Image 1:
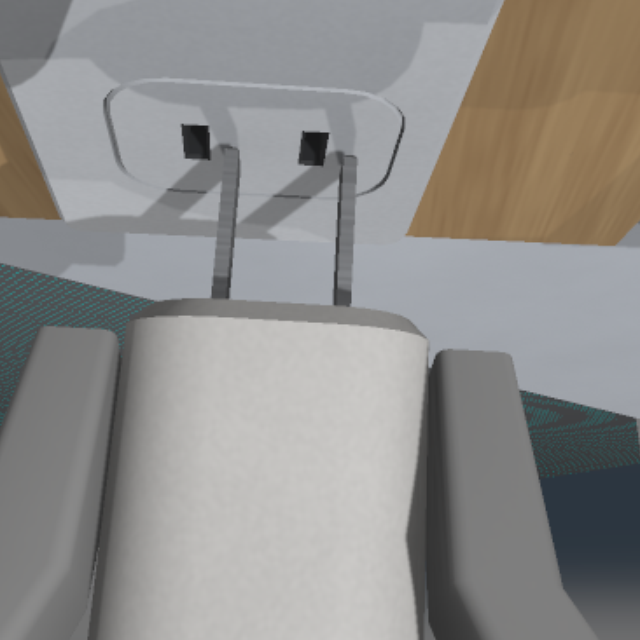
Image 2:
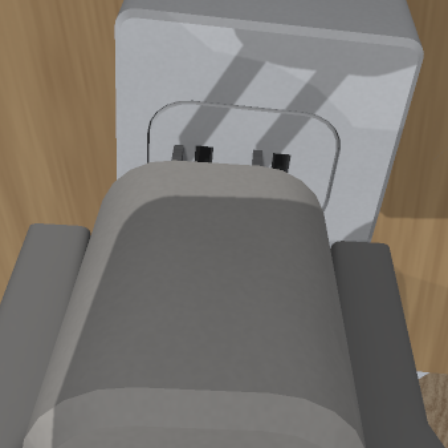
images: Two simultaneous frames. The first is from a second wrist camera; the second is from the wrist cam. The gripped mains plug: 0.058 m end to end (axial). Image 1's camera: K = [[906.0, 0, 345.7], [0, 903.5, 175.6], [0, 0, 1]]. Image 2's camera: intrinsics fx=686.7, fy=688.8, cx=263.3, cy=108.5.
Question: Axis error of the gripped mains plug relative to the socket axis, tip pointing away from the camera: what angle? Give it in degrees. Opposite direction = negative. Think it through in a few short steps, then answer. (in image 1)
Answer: If it were straight, the gripped mains plug would be seen about 62° from end-on
It's seen about 71° from end-on
Its back end leans 71 - 62 = 9° farther from the camera, so its tip points closer to the camera
So: -9
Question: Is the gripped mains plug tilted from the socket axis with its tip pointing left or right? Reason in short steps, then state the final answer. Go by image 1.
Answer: Tip at [291, 159]
30 mm back along its center line: [271, 441]
If it were straight, that would be at [280, 435]
The difference has a component of 8.1 px left
At about 10.26 px/mm, that's 8.1 / 10.26 = 0.8 mm
Its back end leans asin(0.8 / 30) = 2° that way, so its tip points right
So: right
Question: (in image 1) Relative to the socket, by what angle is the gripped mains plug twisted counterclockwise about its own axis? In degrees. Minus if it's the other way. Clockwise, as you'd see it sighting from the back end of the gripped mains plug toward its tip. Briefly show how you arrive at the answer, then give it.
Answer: Across its tip, its midline runs from [226, 155] to [355, 163]
Matched to the socket, that would run from [226, 154] to [354, 164]
So it's rolled about 1° counterclockwise
So: 1
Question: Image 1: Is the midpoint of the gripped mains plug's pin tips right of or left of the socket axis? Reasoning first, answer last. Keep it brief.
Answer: Tip at [291, 159], socket at [255, 146]
Gap along the axis ≈ 0.8 mm
Pushed straight in, it lands at [291, 153]
Its miss has a component of 36.4 px right
Scale that way ≈ 9.12 px/mm
Offset = 36.4 / 9.12 = 4.0 mm
So: right
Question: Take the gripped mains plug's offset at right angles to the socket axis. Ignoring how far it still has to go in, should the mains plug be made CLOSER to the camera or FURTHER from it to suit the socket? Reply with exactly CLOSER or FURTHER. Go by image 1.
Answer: CLOSER
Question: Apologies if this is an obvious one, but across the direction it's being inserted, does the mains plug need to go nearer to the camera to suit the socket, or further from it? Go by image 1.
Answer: nearer
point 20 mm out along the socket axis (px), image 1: [244, 321]
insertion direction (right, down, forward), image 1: [0.00, -0.89, 0.46]
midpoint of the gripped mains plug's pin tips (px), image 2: [217, 163]
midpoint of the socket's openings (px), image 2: [241, 168]
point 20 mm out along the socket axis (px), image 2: [235, 259]
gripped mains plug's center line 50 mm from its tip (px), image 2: [199, 424]
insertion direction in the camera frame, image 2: [0.02, -0.57, 0.82]
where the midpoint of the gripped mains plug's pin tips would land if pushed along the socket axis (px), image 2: [217, 160]
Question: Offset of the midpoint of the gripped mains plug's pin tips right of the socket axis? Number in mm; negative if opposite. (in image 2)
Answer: -4.0
